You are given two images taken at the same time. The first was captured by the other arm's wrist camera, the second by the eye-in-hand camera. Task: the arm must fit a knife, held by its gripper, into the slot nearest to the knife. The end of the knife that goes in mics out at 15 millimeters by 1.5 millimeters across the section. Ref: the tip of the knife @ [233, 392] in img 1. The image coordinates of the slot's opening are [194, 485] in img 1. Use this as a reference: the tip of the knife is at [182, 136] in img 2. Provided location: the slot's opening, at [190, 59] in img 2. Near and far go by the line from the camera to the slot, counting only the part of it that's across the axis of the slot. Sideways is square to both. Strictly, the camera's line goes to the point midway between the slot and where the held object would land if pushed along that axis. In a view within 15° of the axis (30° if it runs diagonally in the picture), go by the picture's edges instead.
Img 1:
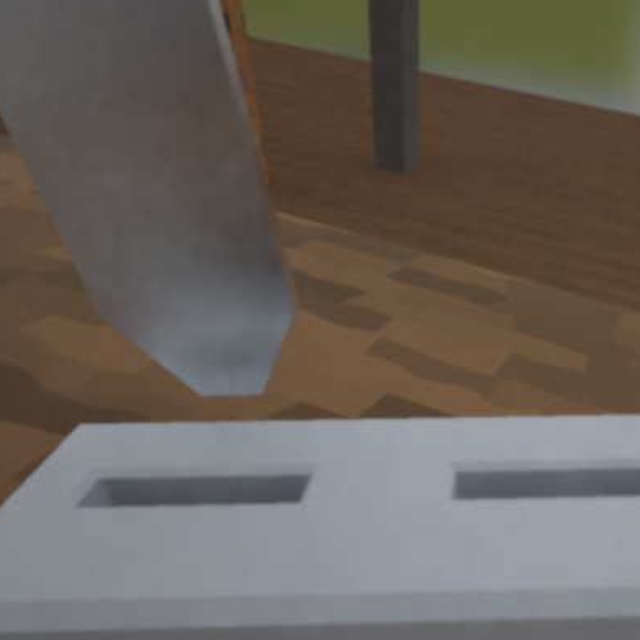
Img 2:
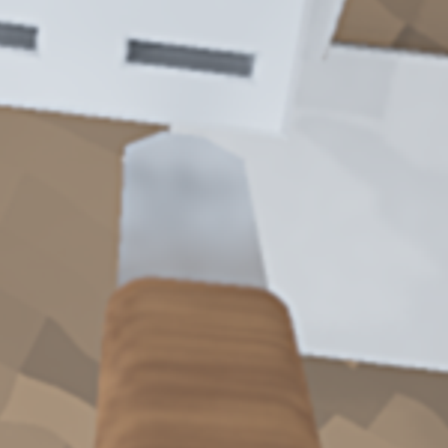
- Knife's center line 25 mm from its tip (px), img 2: [188, 213]
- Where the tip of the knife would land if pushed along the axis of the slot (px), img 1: [239, 410]
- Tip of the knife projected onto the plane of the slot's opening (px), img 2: [182, 131]

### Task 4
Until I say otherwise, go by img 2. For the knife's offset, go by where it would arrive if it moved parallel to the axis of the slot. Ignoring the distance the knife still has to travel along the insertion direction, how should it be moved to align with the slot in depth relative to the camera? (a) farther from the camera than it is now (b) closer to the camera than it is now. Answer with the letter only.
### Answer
b

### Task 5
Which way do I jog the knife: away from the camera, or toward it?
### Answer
toward
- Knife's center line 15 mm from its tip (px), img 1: [169, 223]
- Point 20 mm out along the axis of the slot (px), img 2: [196, 110]

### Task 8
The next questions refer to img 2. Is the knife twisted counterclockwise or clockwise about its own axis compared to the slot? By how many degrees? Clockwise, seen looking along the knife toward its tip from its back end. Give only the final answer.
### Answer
0°

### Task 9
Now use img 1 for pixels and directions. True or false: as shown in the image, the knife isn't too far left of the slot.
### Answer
True

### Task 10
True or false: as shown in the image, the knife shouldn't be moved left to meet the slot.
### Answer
False

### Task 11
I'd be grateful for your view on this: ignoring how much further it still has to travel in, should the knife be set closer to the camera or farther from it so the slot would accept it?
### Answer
closer

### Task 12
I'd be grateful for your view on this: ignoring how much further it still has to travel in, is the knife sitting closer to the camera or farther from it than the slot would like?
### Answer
farther
